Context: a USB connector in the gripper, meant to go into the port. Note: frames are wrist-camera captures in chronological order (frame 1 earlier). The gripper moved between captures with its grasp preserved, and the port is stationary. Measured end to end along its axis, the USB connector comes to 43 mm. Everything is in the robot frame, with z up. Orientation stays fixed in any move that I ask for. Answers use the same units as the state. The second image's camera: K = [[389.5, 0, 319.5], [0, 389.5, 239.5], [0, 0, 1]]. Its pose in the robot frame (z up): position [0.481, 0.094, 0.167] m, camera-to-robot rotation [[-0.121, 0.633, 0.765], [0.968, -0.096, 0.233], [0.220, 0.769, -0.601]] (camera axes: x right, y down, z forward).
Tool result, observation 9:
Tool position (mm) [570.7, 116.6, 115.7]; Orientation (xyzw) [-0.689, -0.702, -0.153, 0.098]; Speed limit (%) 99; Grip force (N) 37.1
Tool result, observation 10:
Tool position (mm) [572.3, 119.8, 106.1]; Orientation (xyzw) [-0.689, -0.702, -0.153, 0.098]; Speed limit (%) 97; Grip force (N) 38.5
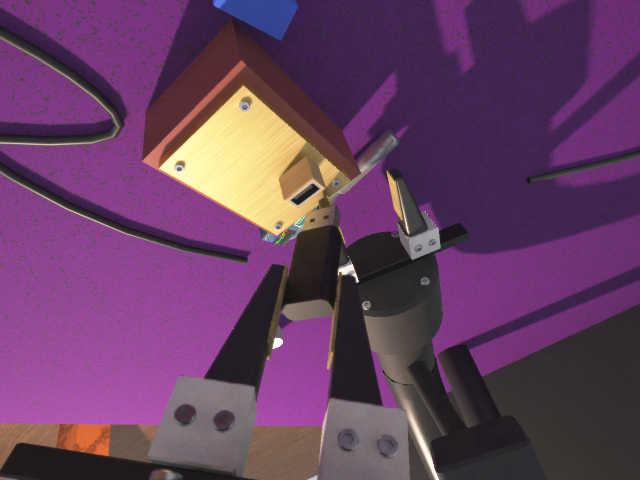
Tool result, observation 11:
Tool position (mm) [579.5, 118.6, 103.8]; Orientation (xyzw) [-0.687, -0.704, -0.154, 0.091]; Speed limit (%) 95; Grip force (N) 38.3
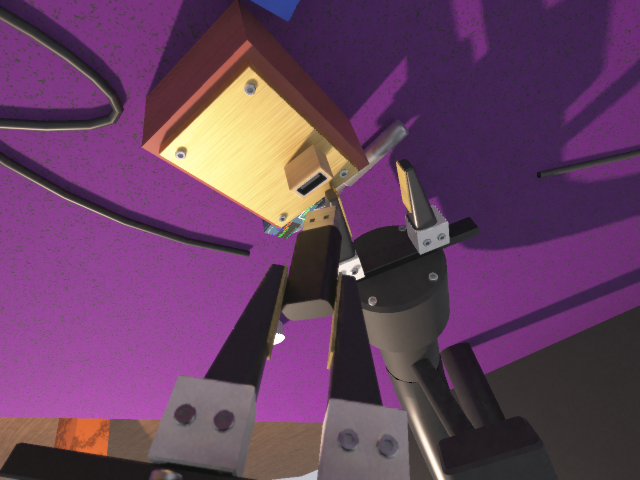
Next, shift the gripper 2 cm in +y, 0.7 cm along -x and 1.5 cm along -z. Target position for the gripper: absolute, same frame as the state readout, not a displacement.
[572.5, 138.6, 88.8]

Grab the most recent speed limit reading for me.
95%

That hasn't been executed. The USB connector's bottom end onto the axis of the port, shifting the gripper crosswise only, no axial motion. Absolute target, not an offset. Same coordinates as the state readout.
[583.9, 119.0, 103.8]
